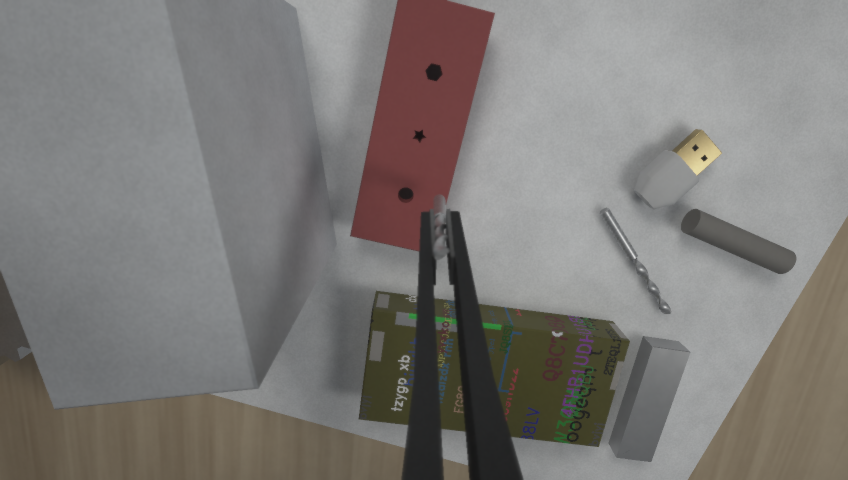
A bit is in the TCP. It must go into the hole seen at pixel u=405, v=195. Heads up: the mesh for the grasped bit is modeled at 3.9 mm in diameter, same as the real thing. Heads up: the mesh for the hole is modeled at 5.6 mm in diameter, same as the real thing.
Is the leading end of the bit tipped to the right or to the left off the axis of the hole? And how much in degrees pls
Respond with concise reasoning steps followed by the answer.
Leading end at x=439, y=199
50 mm back along its center line: x=441, y=250
If it were straight, that would be at x=447, y=244
The difference has a component of 5.9 px to the left
At about 4.25 px/mm, that's 5.9 / 4.25 = 1.4 mm
Its rear end leans asin(1.4 / 50) = 2° that way, so its leading end points to the right
Final answer: right, 2°

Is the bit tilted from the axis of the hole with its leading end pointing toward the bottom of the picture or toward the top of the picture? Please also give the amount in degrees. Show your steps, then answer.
Leading end at x=439, y=199
50 mm back along its center line: x=441, y=250
If it were straight, that would be at x=447, y=244
The difference has a component of 5.9 px toward the bottom of the picture
At about 4.05 px/mm, that's 5.9 / 4.05 = 1.5 mm
Its rear end leans asin(1.5 / 50) = 2° that way, so its leading end points toward the top of the picture
Final answer: up, 2°

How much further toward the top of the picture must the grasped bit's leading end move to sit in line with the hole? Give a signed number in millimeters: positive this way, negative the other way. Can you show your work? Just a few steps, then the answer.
Leading end at x=439, y=199, hole at x=405, y=195
Gap along the axis ≈ 9.7 mm
Pushed straight in, it lands at x=438, y=194
Its miss has a component of 1.0 px toward the top of the picture
Scale that way ≈ 2.8 px/mm
Offset = 1.0 / 2.8 = 0.4 mm
Final answer: -0.4
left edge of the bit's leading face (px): x=433, y=199
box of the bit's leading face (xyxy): [433, 194, 445, 205]
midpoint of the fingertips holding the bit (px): x=439, y=222
